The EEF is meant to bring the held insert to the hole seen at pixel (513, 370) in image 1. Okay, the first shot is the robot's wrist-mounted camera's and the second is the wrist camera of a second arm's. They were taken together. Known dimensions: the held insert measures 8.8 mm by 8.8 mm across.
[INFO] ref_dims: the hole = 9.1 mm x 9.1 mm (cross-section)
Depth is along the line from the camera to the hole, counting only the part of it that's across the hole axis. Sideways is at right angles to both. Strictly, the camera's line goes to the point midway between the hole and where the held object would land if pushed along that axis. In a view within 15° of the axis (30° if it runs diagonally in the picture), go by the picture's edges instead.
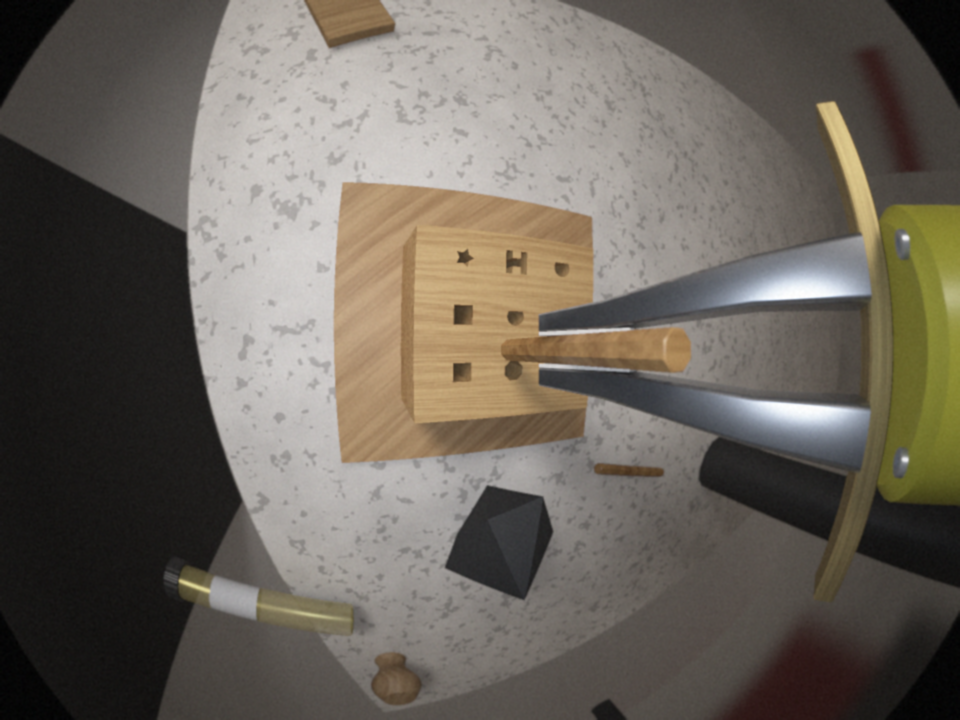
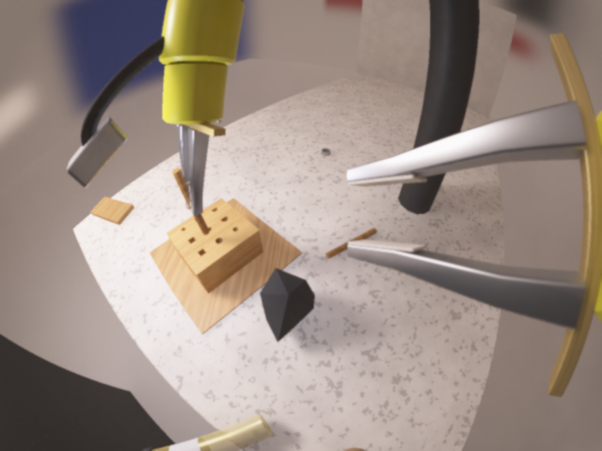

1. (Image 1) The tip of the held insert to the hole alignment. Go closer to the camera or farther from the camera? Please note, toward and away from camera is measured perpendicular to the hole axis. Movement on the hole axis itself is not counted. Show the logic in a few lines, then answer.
Image 1: leading end at x=510, y=349, hole at x=513, y=370
Image 2: leading end at x=206, y=232, hole at x=219, y=240
Let g be the gap along the axis, d the offset away from image 1's camera, and s the offset downward in image 1
s ≈ -8.4 mm
In image 1 it looks -4.3 mm out along the axis: 0.46 g + 0.89 d + 0.05 s = -4.3
In image 2 it looks 13.9 mm out along the axis: 0.67 g + 0.03 d - 0.74 s = 13.9
Solving: g = 11.9 mm, d = -10.5 mm
Final answer: farther
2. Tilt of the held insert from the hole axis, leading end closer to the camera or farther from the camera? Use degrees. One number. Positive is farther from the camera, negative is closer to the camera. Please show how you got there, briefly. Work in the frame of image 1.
If it were straight, the held insert would be seen about 26° from end-on
It's seen about 22° from end-on
Its rear end leans 26 - 22 = 4° closer to the camera, so its leading end points farther from the camera
Final answer: 4
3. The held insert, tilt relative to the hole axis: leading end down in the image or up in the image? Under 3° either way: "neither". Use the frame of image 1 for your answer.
down
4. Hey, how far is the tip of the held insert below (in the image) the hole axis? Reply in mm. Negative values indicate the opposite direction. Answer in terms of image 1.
-8.4
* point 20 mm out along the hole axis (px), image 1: x=534, y=377
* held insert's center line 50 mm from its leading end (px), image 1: x=574, y=349
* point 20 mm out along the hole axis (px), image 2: x=214, y=229
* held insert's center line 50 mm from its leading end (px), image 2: x=190, y=200
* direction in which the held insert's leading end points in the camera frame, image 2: [0.09, 0.70, 0.71]
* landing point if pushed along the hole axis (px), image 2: x=209, y=239
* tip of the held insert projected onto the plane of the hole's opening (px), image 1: x=498, y=347
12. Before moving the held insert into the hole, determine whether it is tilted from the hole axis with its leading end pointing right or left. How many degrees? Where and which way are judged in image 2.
right, 5°
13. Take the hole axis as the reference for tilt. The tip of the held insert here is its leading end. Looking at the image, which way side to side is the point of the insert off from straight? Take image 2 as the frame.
Right
